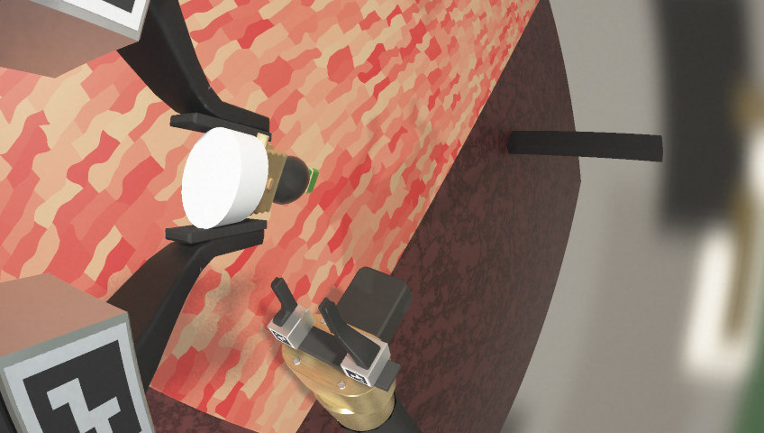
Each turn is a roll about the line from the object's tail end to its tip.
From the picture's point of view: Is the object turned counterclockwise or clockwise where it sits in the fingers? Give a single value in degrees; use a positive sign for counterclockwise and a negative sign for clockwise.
-17
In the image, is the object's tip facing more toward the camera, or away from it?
away
